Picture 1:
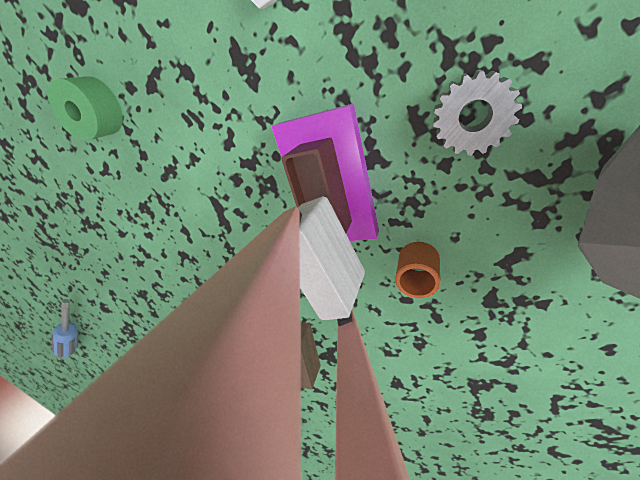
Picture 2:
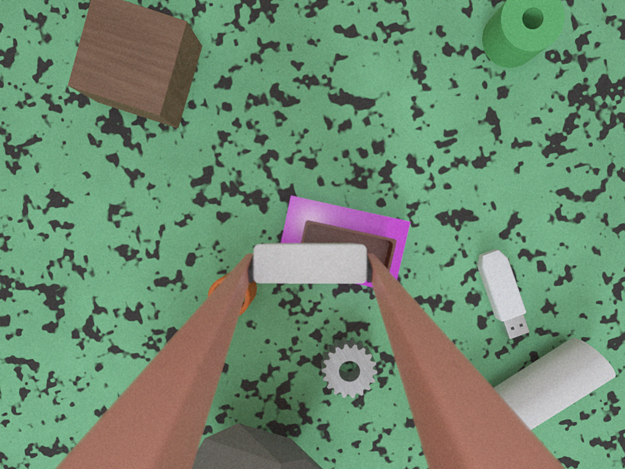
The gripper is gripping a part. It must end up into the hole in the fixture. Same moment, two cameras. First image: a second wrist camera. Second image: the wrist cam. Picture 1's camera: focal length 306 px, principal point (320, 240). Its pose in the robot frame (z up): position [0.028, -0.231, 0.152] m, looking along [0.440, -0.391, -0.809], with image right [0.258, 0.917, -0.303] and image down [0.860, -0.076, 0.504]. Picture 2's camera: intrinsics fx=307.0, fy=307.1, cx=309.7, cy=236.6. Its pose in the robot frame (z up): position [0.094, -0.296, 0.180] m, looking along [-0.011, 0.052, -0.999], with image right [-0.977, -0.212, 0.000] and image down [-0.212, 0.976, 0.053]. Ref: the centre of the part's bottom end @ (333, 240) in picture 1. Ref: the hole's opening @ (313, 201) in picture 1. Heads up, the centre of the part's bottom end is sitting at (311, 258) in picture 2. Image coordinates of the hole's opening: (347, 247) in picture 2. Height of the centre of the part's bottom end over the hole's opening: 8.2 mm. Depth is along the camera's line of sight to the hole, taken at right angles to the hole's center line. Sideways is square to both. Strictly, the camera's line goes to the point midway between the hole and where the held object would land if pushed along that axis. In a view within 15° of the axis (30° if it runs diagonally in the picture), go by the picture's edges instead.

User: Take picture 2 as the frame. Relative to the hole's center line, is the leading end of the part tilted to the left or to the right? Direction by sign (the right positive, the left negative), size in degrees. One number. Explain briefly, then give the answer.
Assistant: Leading end at (311, 258)
20 mm back along its center line: (310, 262)
If it were straight, that would be at (311, 264)
The difference has a component of 1.2 px to the left
At about 2.51 px/mm, that's 1.2 / 2.51 = 0.5 mm
Its back end leans asin(0.5 / 20) = 1° that way, so its leading end points to the right
=> 1
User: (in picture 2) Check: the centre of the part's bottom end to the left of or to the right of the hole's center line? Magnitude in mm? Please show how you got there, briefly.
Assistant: Leading end at (311, 258), hole at (347, 247)
Gap along the axis ≈ 8.2 mm
Pushed straight in, it lands at (311, 256)
Its miss has a component of 36.4 px to the left
Scale that way ≈ 2.04 px/mm
Offset = 36.4 / 2.04 = 17.8 mm
=> 17.8 mm left
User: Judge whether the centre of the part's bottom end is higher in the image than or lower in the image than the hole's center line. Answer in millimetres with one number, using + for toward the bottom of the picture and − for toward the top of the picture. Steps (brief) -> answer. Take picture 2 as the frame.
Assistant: Leading end at (311, 258), hole at (347, 247)
Gap along the axis ≈ 8.2 mm
Pushed straight in, it lands at (311, 256)
Its miss has a component of 9.2 px toward the bottom of the picture
Scale that way ≈ 2.04 px/mm
Offset = 9.2 / 2.04 = 4.5 mm
=> 4.5
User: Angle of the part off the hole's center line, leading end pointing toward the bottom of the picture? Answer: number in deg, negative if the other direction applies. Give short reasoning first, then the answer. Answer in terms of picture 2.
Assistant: Leading end at (311, 258)
20 mm back along its center line: (310, 262)
If it were straight, that would be at (311, 264)
The difference has a component of 2.8 px toward the top of the picture
At about 2.5 px/mm, that's 2.8 / 2.5 = 1.1 mm
Its back end leans asin(1.1 / 20) = 3° that way, so its leading end points toward the bottom of the picture
=> 3
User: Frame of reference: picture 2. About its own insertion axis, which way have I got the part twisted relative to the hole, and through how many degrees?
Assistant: Counterclockwise, through 12 degrees.
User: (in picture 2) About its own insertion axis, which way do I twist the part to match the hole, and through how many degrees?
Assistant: Clockwise, through 12 degrees.
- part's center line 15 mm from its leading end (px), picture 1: (322, 259)
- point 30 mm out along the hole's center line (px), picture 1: (287, 233)
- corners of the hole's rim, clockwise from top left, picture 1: (284, 159), (316, 152), (339, 240), (310, 243)
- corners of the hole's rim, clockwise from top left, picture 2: (307, 222), (394, 241), (386, 272), (301, 253)
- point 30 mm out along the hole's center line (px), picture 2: (356, 254)
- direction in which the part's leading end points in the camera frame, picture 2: [0.02, 0.00, 1.00]
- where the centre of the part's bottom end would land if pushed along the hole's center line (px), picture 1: (338, 231)
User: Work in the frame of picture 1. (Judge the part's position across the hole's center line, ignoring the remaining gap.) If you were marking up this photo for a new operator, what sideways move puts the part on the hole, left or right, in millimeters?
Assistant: Left, 17.3 mm
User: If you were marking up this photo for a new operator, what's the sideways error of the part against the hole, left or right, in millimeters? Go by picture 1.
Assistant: Right, 17.3 mm
